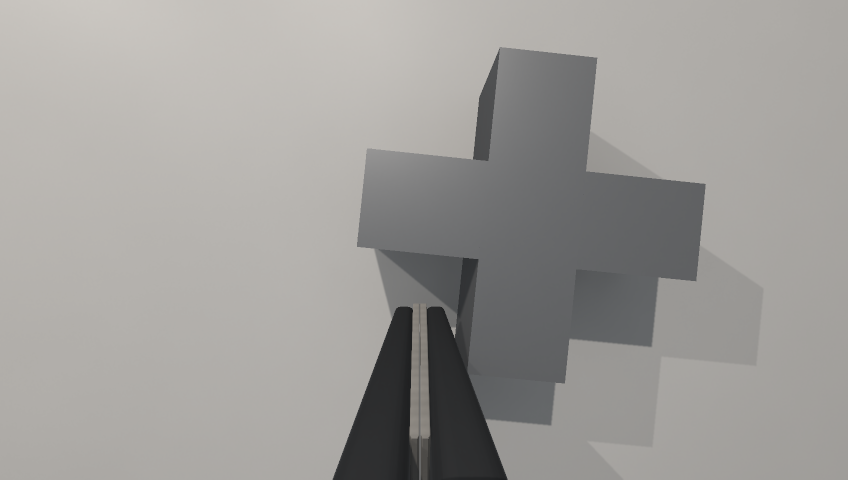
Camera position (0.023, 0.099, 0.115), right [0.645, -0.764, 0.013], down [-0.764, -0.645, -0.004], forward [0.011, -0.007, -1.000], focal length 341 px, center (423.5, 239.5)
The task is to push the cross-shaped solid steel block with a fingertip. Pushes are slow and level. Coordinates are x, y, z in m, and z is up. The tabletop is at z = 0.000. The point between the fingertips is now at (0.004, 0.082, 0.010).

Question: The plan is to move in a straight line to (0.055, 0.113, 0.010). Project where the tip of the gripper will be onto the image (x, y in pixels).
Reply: (452, 131)

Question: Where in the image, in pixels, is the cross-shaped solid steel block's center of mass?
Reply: (515, 219)

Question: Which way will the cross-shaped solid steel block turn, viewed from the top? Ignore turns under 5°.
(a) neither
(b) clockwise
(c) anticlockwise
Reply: b
